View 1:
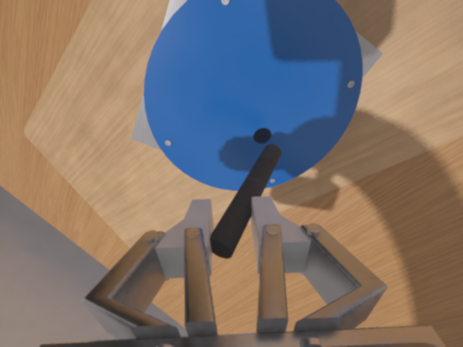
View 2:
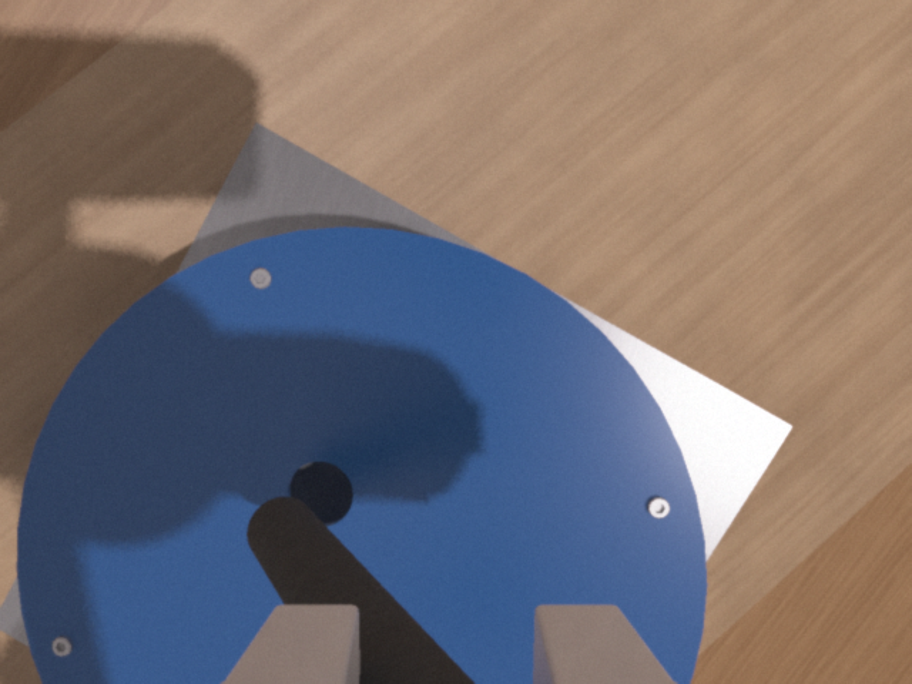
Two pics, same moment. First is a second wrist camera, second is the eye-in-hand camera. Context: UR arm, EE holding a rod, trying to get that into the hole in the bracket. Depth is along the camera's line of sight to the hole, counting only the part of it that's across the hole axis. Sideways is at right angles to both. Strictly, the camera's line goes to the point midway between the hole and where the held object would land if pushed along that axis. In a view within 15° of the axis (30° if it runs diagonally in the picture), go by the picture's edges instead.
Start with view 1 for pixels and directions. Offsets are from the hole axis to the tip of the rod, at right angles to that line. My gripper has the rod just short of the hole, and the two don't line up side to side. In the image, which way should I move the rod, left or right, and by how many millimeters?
Left, 2.0 mm
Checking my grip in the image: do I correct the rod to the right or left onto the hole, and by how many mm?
Left, 2.0 mm
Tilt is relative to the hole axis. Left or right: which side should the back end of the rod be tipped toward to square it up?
Right
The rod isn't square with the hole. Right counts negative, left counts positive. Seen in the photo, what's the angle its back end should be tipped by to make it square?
-26.8°
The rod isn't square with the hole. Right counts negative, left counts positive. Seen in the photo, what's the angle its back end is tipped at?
26.8°
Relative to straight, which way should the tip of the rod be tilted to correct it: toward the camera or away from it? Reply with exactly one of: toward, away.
toward
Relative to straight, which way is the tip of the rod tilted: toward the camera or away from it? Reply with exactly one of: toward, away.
away
